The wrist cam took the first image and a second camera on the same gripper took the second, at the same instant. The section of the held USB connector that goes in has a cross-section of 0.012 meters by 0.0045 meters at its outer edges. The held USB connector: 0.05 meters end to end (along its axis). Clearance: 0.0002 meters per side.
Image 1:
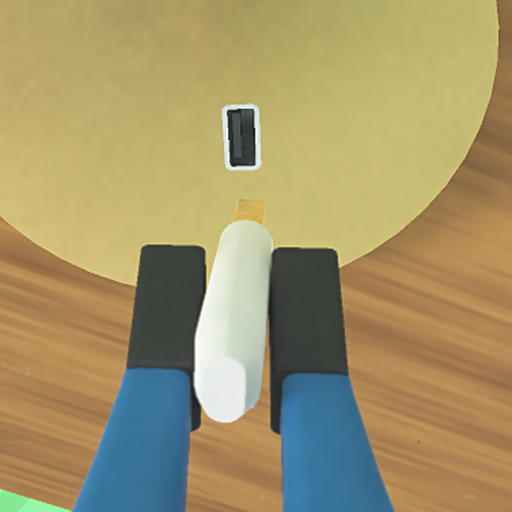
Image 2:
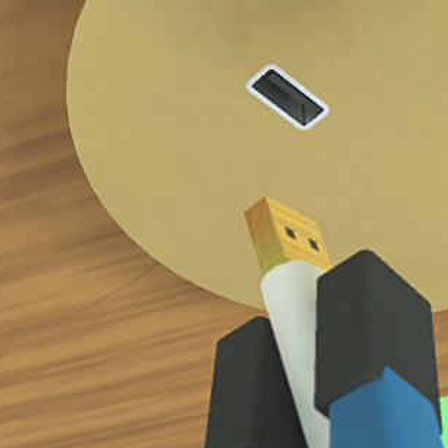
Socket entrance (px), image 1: [241, 138]
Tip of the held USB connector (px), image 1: [250, 234]
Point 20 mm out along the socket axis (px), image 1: [240, 200]
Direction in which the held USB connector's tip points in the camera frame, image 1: [0.14, -0.32, 0.94]
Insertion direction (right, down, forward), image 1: [0.07, -0.57, 0.82]
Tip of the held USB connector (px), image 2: [280, 216]
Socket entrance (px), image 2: [288, 98]
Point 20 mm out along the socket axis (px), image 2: [291, 178]
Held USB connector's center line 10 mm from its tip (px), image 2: [298, 271]
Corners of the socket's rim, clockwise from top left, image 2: [250, 86], [271, 67], [325, 109], [304, 127]
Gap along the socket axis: 28 mm
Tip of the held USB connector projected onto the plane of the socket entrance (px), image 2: [276, 100]
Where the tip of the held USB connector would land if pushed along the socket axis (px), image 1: [250, 142]
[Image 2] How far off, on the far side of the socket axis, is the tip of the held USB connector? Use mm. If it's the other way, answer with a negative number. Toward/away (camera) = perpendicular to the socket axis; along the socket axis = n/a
0
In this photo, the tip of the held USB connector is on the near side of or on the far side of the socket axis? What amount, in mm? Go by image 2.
0 mm
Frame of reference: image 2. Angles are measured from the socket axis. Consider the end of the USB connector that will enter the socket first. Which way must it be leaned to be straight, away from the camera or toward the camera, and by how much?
Away from the camera, 9°
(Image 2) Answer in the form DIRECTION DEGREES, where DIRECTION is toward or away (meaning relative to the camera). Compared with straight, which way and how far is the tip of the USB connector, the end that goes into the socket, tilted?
toward 9
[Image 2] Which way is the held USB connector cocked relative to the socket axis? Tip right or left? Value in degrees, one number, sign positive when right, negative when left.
-13
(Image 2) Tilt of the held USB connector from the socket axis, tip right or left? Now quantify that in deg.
13° left
